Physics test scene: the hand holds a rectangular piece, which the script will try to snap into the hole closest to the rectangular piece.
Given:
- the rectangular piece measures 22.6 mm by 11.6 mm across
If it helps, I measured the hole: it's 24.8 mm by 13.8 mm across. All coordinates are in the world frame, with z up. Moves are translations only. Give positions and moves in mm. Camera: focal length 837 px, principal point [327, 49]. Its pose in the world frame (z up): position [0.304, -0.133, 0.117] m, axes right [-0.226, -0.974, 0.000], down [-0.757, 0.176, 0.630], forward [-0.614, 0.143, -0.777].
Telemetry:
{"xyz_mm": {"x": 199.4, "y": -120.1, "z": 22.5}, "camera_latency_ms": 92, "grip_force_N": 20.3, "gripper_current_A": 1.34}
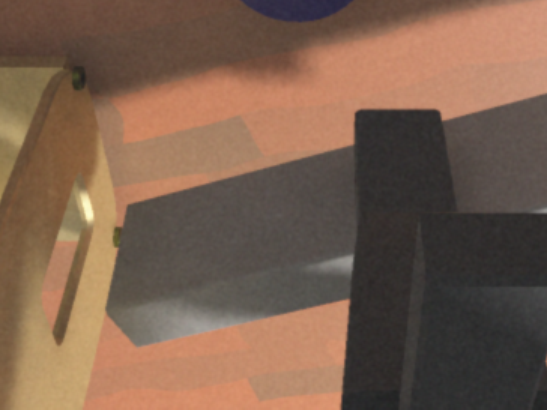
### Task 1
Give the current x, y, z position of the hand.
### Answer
{"x": 199.4, "y": -120.1, "z": 22.5}

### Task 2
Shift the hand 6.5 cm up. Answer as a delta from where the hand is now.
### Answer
{"x": 0.0, "y": 0.0, "z": 65.0}

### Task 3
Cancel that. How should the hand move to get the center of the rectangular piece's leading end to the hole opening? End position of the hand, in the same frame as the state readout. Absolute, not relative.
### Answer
{"x": 206.4, "y": -111.6, "z": 22.5}

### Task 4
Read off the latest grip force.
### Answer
20.3 N
